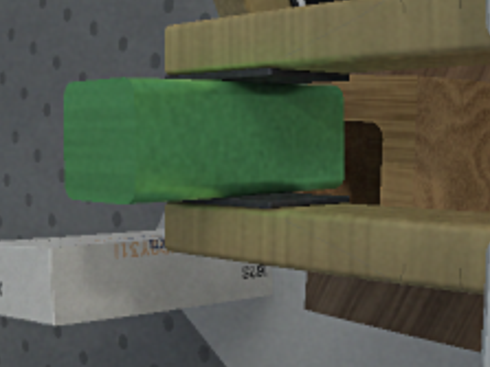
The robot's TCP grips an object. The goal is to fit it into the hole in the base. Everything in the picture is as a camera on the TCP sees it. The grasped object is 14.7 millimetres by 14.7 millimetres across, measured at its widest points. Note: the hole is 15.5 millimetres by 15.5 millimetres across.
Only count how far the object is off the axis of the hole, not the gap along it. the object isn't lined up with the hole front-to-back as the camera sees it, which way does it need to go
back, away from the camera
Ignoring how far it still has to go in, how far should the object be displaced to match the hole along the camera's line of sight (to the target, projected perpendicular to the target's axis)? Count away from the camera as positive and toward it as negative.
+1 mm
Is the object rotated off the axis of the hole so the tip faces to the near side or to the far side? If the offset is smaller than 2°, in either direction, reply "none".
none
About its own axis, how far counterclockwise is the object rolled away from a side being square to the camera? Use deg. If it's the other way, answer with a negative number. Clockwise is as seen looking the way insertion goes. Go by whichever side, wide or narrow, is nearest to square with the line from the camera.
-1
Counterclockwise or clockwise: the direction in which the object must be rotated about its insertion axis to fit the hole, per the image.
clockwise
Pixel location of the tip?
[305, 137]
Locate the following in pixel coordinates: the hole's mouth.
[341, 171]
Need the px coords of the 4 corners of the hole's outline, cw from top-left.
[306, 118], [383, 122], [378, 228], [301, 216]
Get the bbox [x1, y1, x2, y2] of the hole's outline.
[301, 118, 383, 228]
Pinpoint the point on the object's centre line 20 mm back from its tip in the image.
[203, 139]
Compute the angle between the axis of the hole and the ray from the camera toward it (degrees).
40
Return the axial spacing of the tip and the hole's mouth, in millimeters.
9
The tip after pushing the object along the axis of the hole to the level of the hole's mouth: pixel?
[344, 137]
